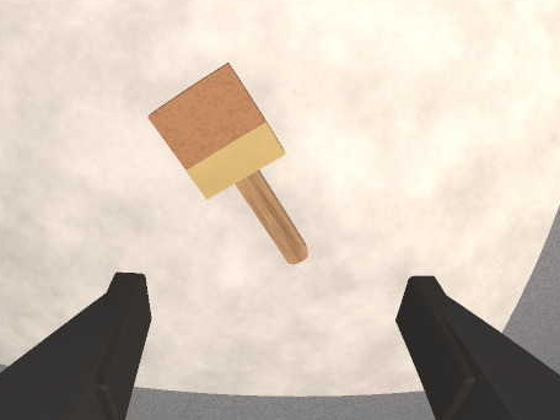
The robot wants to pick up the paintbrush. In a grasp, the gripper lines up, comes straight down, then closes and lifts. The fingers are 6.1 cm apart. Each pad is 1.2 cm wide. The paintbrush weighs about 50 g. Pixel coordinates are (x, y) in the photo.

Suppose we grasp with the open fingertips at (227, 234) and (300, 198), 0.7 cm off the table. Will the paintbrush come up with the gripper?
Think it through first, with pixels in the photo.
Way in: clear.
The fingers overlap it by 0.5 cm from their tips.
Width at the pads: 1.7 cm
Once gripped, the pads press on it head-on.
Weight: about 50 g
Center of mass: (236, 160), 4.7 cm horizontally from the middle of where it's gripped
The pads can hold that.
Answer: Yes
